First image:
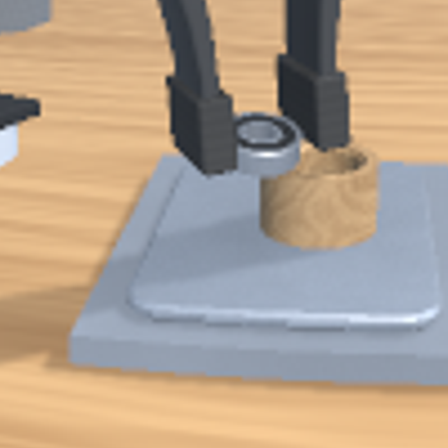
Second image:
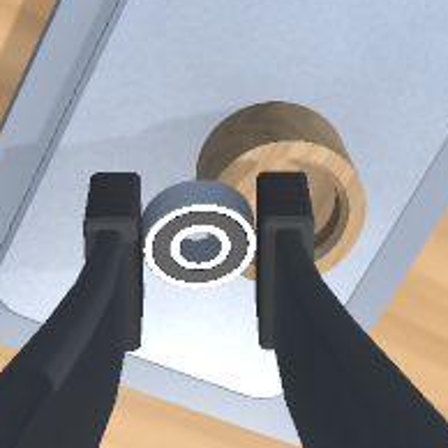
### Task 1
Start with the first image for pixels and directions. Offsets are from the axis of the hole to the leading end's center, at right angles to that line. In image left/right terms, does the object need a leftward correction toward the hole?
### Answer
No
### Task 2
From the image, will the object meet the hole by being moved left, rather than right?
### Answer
No
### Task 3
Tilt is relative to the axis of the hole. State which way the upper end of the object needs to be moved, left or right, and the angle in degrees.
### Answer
Left, 5 degrees
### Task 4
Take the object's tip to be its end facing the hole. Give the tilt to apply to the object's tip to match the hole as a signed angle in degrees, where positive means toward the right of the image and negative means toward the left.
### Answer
+5°
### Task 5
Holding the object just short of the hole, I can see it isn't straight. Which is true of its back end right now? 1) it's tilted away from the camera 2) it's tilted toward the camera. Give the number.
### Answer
2
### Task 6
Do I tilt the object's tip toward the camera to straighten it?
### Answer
Yes.
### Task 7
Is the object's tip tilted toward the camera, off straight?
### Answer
No.
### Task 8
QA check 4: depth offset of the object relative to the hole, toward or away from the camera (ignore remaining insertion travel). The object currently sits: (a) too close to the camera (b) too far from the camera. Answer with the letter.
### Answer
a
